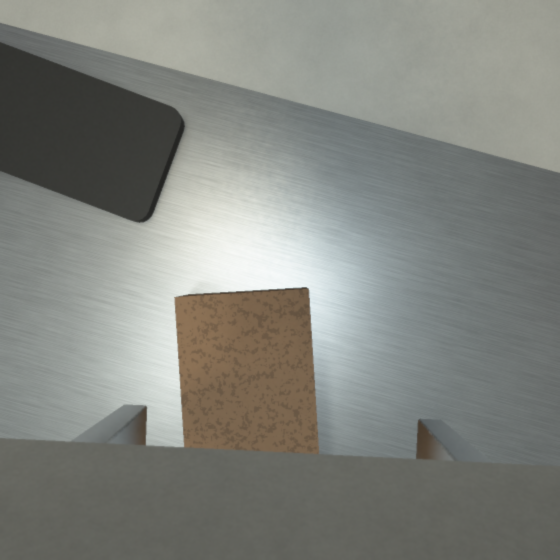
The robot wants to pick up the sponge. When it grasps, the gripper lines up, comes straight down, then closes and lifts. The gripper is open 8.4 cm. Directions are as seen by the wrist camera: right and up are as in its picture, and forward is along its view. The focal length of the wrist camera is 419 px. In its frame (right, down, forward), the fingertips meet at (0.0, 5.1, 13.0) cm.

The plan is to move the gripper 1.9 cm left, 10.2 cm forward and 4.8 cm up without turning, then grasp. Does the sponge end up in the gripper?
Yes

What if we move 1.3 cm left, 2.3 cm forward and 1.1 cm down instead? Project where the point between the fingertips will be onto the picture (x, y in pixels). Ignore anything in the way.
(243, 448)

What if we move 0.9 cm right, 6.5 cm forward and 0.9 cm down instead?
(299, 409)
